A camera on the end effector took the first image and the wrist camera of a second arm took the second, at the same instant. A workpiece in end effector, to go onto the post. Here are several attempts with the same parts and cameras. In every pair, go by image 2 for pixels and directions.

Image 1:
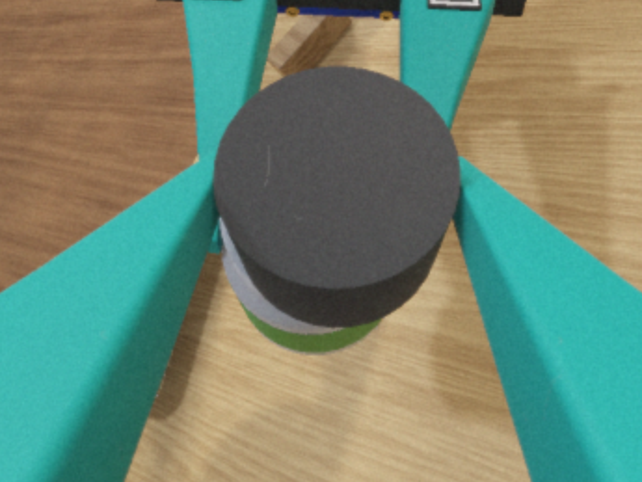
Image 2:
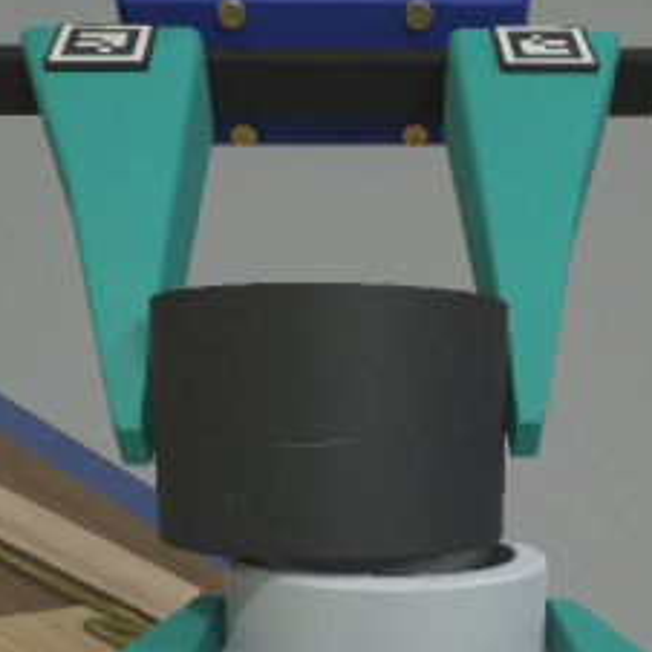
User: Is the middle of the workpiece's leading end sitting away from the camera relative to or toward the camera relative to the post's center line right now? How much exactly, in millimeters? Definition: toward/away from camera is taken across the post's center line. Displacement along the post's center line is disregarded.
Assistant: Away, 4.5 mm
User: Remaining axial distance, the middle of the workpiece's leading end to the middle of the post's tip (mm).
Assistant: 1.2 mm

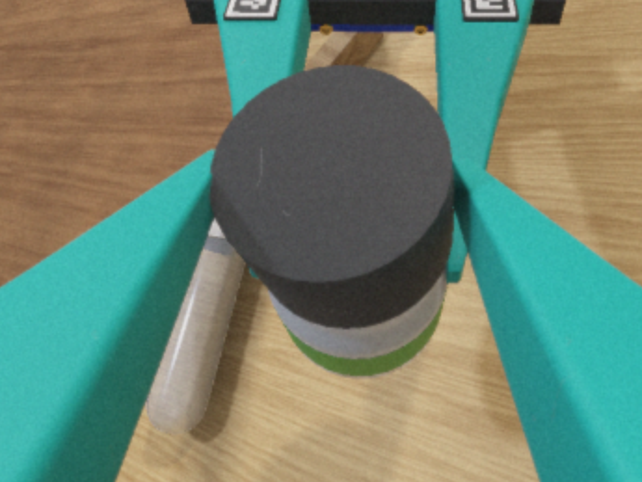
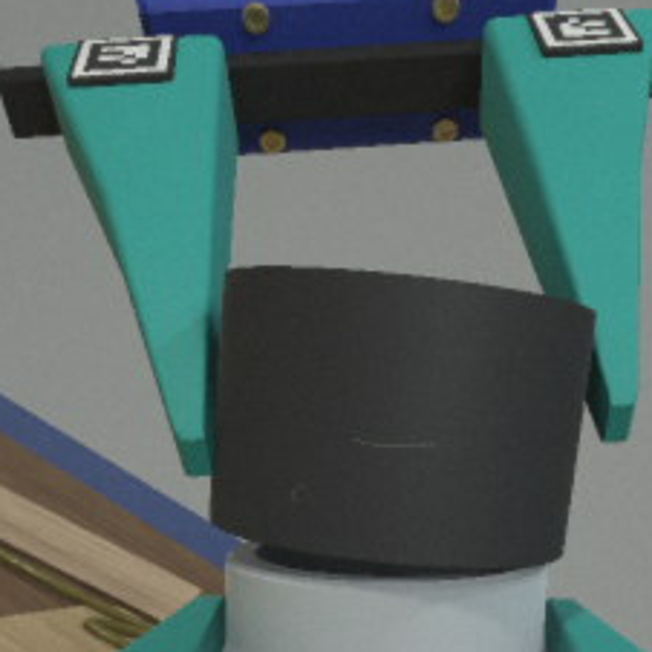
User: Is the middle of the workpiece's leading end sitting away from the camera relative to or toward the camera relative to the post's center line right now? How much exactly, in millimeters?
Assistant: Away, 0.1 mm
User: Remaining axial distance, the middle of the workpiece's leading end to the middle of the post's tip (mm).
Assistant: 2.2 mm
